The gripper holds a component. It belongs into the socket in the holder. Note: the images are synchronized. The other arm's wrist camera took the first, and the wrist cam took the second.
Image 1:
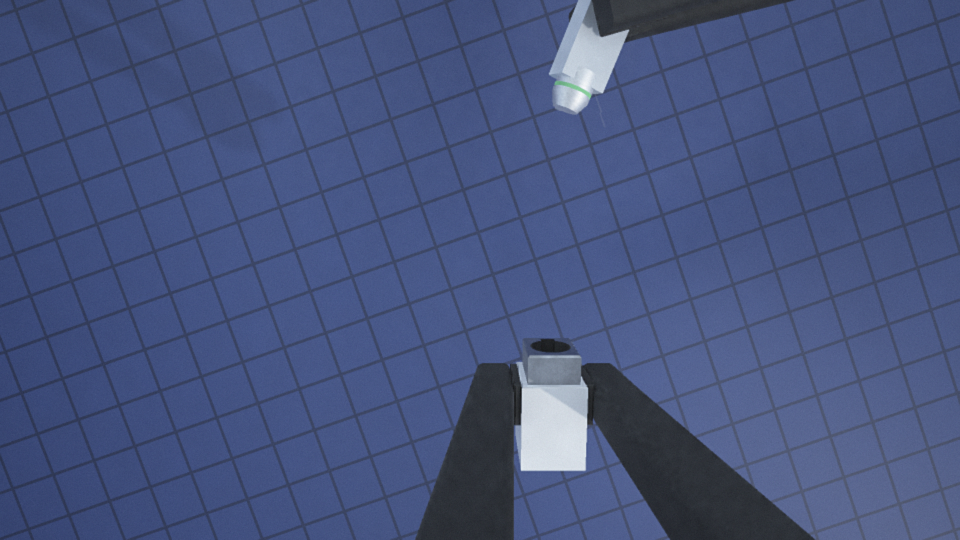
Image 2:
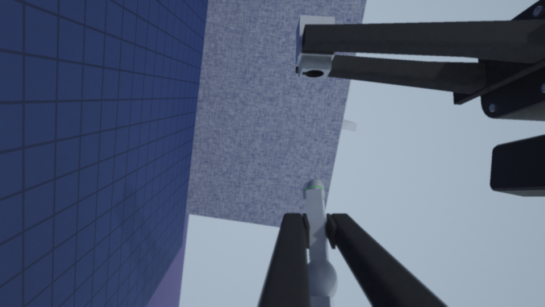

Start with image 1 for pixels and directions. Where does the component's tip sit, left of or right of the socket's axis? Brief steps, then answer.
Tip at [564, 109], socket at [550, 346]
Gap along the axis ≈ 58.1 mm
Pushed straight in, it lands at [558, 346]
Its miss has a component of 8.5 px right
Scale that way ≈ 3.98 px/mm
Offset = 8.5 / 3.98 = 2.1 mm
=> right

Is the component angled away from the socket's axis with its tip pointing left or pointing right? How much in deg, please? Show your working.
Tip at [564, 109]
10 mm back along its center line: [581, 68]
If it were straight, that would be at [565, 65]
The difference has a component of 15.8 px right
At about 4.35 px/mm, that's 15.8 / 4.35 = 3.6 mm
Its tail end leans asin(3.6 / 10) = 21° that way, so its tip points left
=> 21 degrees left

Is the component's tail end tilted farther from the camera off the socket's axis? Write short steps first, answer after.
If it were straight, the component would be seen about 97° from end-on
It's seen about 100° from end-on
Its tail end leans 100 - 97 = 3° farther from the camera, so its tip points closer to the camera
=> yes

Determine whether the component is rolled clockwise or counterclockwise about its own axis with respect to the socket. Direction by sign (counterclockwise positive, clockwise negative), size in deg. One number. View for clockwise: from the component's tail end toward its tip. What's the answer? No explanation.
18
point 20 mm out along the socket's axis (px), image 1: [552, 268]
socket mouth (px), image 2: [314, 73]
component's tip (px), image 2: [314, 181]
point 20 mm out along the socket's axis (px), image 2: [314, 109]
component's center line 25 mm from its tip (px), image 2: [317, 231]
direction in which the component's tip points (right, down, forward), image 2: [0.02, -0.86, 0.50]
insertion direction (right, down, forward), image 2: [0.03, -0.99, 0.15]
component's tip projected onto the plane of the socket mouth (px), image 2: [315, 72]
